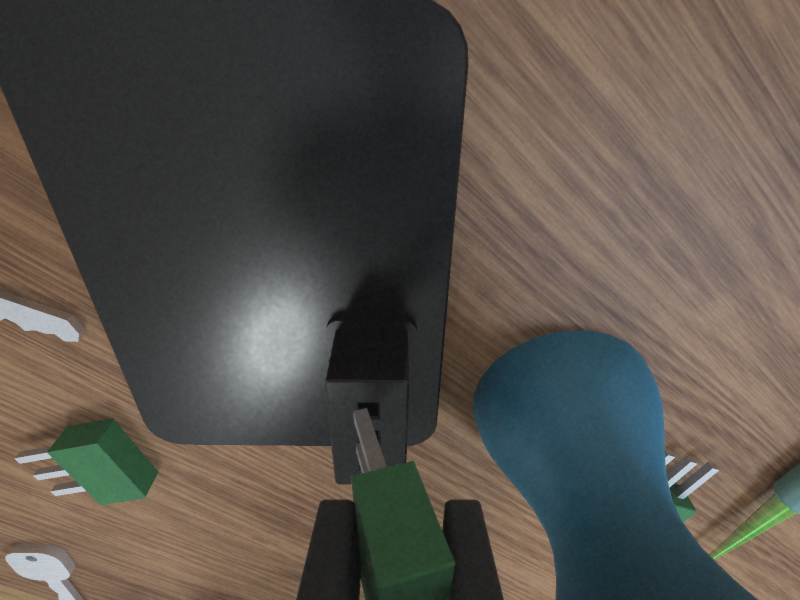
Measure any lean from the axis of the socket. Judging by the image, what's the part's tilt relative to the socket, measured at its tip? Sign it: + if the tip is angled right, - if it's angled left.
-16°

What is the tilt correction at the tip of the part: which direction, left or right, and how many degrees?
Right, 16°

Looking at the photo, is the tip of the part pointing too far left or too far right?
It's pointing too far left.

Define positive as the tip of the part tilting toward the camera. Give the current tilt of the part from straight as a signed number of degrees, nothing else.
-5

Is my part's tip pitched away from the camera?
Yes.

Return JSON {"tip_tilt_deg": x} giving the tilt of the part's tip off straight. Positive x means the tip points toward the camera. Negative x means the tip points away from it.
{"tip_tilt_deg": -5}

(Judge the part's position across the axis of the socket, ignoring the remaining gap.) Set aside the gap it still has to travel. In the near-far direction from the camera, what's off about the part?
It's too near the camera.

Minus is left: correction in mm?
1.0 mm

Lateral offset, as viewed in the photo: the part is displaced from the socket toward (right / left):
Left

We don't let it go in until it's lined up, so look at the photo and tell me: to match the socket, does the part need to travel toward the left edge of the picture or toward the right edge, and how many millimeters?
Toward the right edge, 1.0 mm
